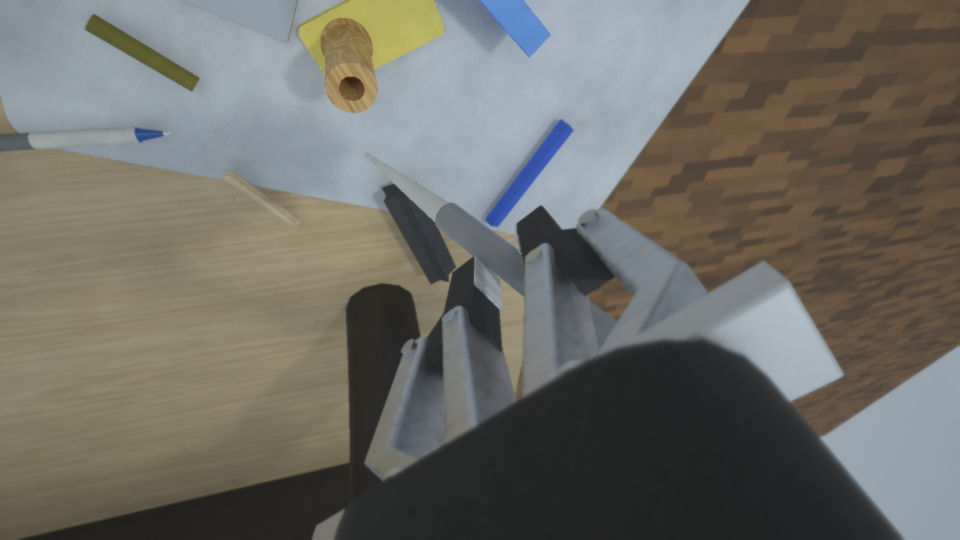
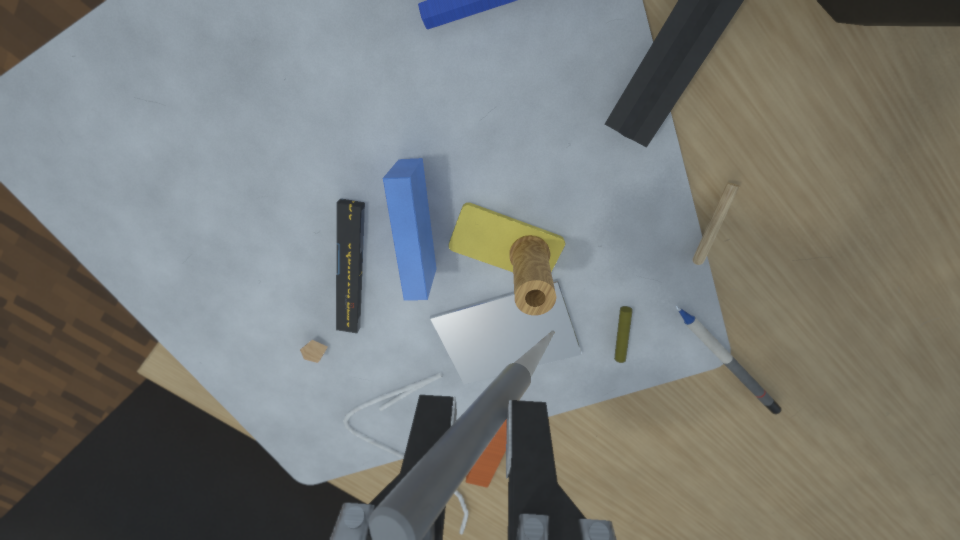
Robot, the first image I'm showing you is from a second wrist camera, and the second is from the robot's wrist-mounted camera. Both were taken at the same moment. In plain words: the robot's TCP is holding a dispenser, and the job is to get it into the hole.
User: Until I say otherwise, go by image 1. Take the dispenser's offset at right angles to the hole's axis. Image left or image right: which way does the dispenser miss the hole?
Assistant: Image right
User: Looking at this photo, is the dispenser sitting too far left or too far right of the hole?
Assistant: It's sitting too far right.
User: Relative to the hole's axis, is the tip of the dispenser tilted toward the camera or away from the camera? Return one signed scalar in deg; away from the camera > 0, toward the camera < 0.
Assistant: 3
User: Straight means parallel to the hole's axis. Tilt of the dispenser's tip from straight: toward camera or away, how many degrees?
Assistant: Away, 3°
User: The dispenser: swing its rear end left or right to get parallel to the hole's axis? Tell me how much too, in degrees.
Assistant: left, 27°
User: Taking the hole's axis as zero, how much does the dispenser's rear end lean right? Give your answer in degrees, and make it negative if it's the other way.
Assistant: 27
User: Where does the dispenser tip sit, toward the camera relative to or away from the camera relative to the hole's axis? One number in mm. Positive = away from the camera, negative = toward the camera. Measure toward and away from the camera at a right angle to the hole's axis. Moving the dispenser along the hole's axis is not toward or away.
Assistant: 9.2
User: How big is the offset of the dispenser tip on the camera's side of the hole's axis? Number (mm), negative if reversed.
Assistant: -9.2
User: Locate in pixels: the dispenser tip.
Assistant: (366, 154)
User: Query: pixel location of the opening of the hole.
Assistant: (351, 88)
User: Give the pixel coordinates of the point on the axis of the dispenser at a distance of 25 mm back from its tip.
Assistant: (400, 180)
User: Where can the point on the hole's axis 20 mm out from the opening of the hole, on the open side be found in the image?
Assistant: (354, 108)
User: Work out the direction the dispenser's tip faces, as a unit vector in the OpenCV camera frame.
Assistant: [-0.66, -0.54, 0.53]
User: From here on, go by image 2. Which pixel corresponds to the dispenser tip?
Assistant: (552, 332)
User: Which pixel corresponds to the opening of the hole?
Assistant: (535, 298)
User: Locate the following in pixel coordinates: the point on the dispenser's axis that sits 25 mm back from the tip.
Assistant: (538, 350)
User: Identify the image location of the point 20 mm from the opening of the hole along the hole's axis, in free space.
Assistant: (537, 318)
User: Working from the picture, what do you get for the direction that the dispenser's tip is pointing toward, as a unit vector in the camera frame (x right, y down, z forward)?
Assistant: [0.39, -0.16, 0.91]
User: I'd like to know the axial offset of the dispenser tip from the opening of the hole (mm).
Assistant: 42.4 mm
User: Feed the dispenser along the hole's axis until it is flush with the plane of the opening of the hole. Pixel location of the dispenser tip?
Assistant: (544, 285)
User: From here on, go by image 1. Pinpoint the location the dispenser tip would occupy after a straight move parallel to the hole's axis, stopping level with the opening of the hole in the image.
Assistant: (360, 107)
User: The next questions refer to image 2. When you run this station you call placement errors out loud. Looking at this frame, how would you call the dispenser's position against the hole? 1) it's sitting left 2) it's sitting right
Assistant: 2
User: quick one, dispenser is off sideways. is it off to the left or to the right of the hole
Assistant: to the right
